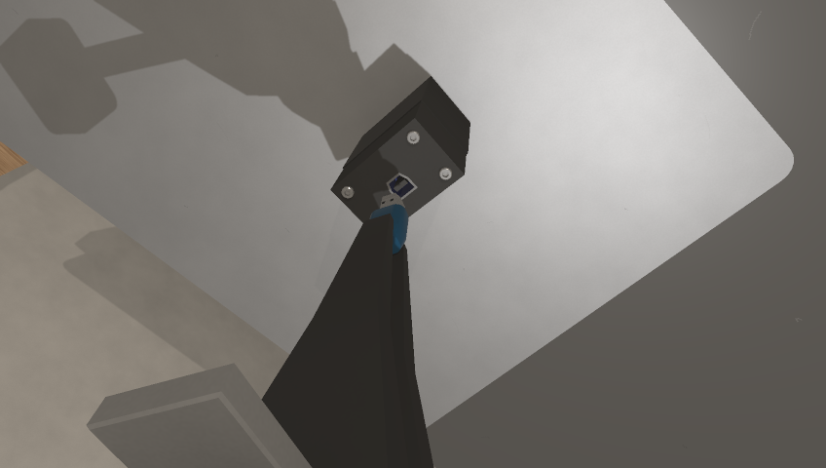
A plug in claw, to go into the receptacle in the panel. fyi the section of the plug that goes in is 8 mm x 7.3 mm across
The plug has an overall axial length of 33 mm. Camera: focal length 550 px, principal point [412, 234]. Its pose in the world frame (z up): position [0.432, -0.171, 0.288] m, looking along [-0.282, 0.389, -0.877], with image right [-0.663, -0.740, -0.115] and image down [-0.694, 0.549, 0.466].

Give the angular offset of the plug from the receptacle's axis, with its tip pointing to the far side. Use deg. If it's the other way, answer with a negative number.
-2

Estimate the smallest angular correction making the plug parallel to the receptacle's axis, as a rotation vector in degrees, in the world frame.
[0, 5, 0]

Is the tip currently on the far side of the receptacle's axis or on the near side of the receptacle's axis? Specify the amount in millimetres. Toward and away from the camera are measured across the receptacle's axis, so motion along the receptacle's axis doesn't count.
far side, 1.1 mm

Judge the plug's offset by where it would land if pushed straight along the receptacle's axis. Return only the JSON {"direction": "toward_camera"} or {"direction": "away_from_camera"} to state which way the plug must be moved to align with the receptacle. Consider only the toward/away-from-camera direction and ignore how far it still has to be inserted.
{"direction": "toward_camera"}

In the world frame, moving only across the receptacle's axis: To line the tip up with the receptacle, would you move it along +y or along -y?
-y

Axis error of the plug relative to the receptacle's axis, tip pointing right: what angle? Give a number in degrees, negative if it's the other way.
-4

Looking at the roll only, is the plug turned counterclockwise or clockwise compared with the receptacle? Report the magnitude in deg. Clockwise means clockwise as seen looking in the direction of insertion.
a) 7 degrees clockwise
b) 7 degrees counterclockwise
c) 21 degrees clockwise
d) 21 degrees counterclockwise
c
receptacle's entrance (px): [400, 186]
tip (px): [392, 202]
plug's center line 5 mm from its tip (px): [391, 208]
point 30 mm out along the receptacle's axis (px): [389, 217]
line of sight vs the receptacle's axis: 24 degrees
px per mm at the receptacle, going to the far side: 2.2
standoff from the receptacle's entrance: 14.5 mm
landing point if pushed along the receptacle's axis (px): [397, 187]
